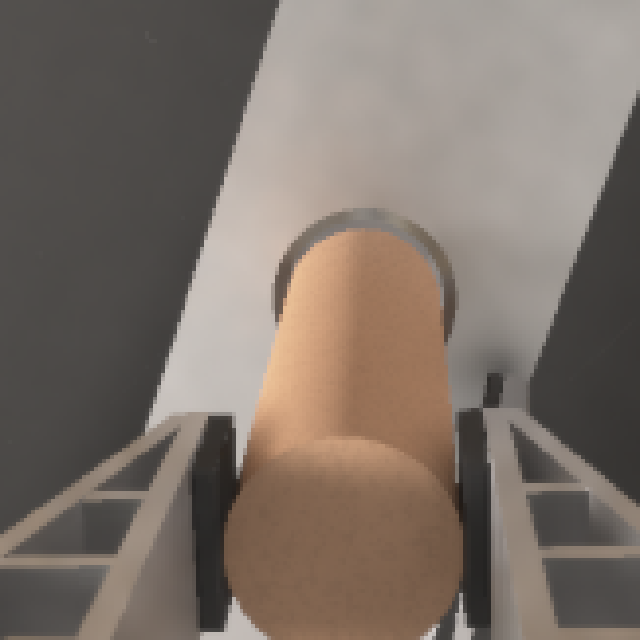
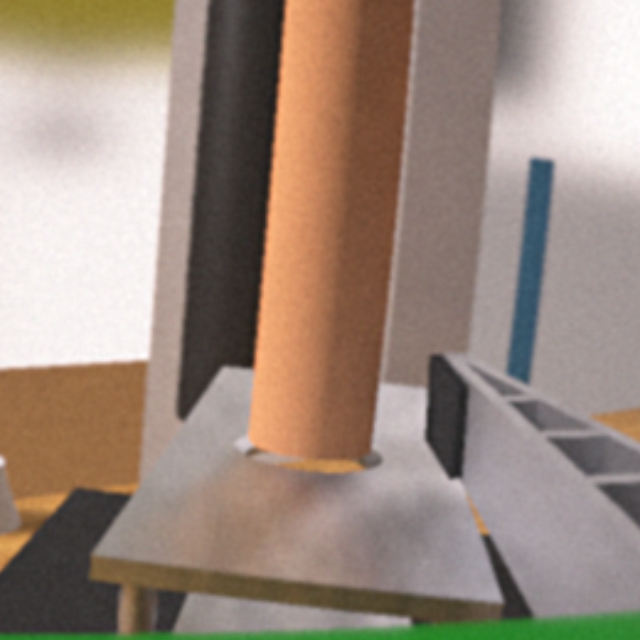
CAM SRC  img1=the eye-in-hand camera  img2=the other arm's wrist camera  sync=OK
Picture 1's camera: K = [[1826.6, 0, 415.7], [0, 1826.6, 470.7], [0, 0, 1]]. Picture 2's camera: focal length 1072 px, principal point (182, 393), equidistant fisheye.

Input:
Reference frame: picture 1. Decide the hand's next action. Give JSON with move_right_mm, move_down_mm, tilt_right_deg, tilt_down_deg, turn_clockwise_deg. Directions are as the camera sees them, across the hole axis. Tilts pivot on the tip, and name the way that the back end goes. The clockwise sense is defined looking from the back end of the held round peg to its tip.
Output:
{"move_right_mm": 0.2, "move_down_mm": -0.3, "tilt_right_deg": 0, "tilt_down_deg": 0, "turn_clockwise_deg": 0}
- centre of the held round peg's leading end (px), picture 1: (363, 304)
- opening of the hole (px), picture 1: (364, 300)
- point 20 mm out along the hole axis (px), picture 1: (362, 332)
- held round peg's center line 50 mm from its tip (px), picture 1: (356, 397)
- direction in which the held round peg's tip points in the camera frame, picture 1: [-0.01, -0.31, 0.95]
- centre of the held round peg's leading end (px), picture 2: (309, 443)
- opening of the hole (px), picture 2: (309, 451)
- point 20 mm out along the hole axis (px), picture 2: (320, 342)
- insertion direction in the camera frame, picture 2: [-0.08, 0.98, 0.21]
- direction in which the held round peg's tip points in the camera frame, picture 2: [-0.08, 0.98, 0.21]
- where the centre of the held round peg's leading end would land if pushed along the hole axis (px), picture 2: (309, 451)
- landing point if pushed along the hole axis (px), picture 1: (363, 302)
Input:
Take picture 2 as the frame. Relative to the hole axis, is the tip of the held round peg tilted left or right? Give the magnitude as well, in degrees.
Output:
0 degrees
